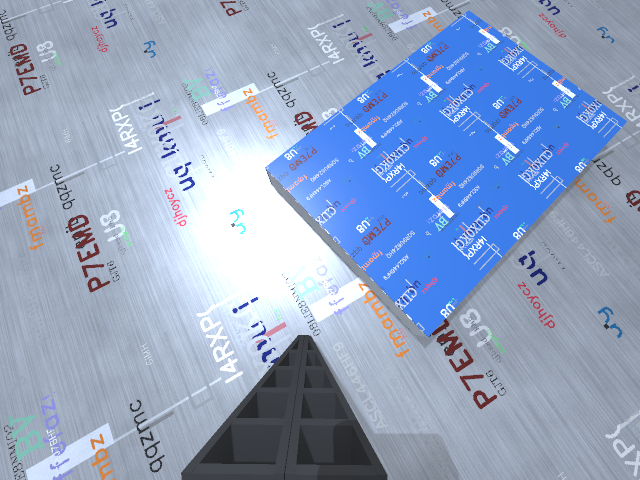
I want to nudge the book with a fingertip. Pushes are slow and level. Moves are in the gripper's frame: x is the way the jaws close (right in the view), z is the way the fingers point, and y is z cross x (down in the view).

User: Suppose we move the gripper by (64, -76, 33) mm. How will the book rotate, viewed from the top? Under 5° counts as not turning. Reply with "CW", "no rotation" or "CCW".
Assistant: no rotation

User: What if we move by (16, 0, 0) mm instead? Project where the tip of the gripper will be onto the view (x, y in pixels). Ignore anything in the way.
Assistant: (331, 349)

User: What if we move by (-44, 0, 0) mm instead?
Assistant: (230, 347)
